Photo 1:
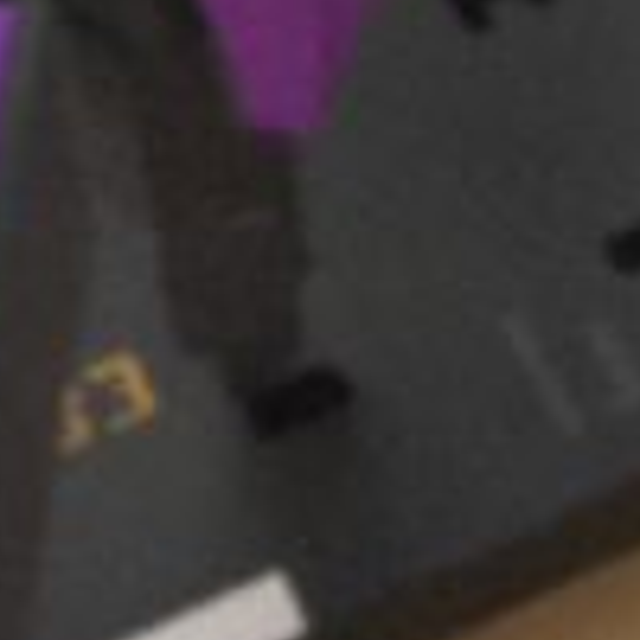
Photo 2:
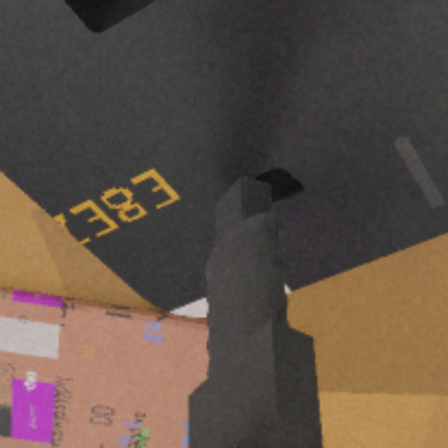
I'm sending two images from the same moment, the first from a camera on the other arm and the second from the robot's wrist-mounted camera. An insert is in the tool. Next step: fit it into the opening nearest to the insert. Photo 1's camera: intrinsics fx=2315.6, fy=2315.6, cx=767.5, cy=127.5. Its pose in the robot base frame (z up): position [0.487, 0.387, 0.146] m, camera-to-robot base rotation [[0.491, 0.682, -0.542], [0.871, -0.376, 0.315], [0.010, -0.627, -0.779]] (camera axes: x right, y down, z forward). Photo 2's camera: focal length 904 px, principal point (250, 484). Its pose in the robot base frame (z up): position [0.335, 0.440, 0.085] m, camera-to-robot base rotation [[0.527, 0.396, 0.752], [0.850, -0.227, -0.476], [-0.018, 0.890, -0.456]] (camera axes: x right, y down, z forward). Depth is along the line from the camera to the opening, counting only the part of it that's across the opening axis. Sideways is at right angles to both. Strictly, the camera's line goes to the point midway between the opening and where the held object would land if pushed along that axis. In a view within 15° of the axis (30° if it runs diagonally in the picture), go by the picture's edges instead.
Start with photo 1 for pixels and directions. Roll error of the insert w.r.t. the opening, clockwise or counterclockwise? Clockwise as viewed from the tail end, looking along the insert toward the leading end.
counterclockwise
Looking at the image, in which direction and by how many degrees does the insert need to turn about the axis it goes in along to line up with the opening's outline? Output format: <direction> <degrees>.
clockwise 23.0
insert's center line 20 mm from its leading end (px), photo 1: (221, 179)
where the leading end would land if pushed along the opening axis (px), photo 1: (259, 382)
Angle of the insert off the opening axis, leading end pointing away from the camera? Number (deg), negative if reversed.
-0.7
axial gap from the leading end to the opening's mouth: 2.2 mm
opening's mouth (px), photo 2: (266, 190)
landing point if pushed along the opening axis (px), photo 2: (240, 182)
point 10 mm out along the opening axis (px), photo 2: (265, 261)
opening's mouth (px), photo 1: (296, 398)
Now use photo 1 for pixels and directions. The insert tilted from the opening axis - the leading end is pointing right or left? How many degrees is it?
3.7° left
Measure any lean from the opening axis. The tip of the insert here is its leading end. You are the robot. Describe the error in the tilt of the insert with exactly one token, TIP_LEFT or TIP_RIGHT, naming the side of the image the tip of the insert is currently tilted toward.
TIP_LEFT
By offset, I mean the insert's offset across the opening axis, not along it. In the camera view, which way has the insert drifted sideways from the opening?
To the left
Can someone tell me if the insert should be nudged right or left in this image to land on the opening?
It should be nudged right.
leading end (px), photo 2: (240, 197)
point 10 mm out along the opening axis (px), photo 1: (274, 316)
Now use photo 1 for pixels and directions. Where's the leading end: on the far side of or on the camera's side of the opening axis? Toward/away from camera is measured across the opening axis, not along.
far side
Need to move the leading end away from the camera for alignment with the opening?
no
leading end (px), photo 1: (254, 365)
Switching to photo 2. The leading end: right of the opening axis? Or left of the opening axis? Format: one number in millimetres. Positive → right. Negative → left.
-2.8
